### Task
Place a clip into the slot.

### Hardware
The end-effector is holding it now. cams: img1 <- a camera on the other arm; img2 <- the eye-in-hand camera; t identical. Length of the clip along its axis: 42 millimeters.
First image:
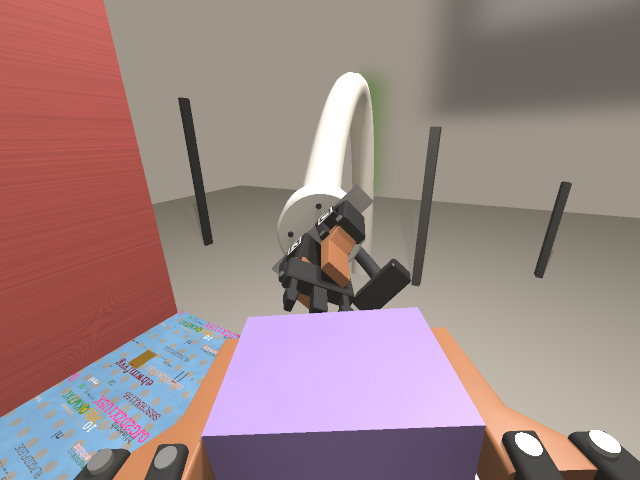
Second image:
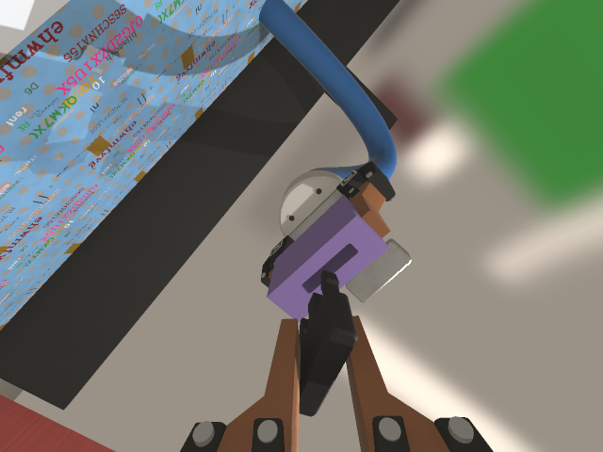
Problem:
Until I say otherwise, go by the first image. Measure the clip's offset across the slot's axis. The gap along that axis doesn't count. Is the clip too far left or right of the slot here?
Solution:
left
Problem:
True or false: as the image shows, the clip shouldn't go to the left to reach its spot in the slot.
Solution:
True
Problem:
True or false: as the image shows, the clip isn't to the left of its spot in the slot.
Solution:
False
